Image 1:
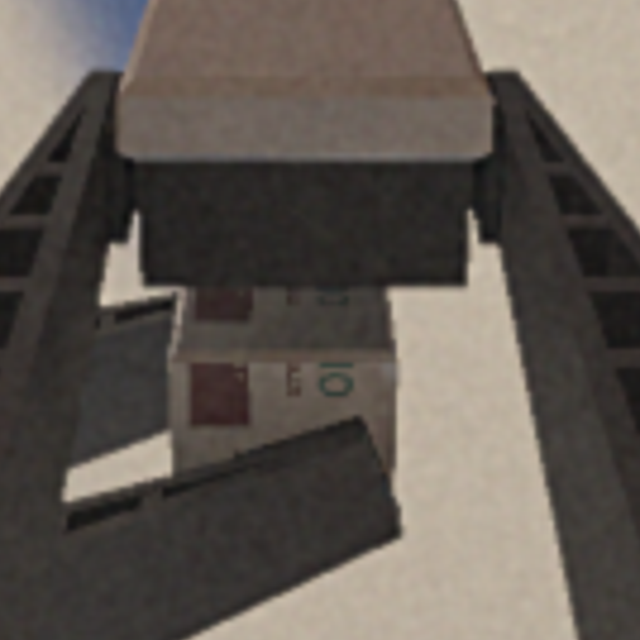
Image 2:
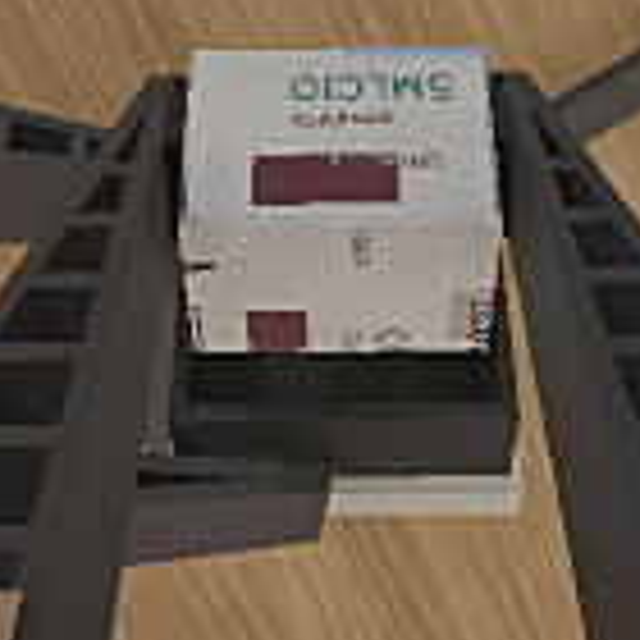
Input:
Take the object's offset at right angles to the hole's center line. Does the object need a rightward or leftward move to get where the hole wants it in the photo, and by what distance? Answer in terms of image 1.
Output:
Rightward, 2 mm
